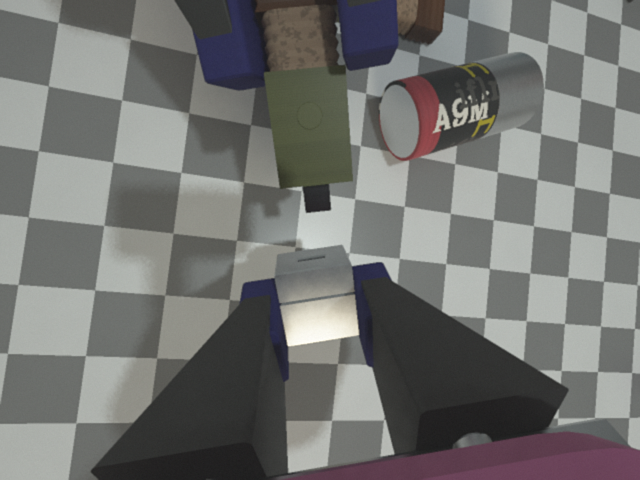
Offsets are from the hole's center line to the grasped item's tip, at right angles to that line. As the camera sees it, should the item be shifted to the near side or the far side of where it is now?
the far side
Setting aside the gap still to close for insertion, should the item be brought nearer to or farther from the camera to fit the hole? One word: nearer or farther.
farther
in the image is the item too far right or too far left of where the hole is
too far right
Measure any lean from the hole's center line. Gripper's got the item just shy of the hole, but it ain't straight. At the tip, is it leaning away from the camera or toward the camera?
Toward
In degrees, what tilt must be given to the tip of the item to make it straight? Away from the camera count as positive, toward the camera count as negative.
+2°
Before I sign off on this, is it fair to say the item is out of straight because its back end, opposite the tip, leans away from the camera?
Yes
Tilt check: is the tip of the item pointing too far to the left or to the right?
left
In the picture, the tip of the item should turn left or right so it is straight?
right
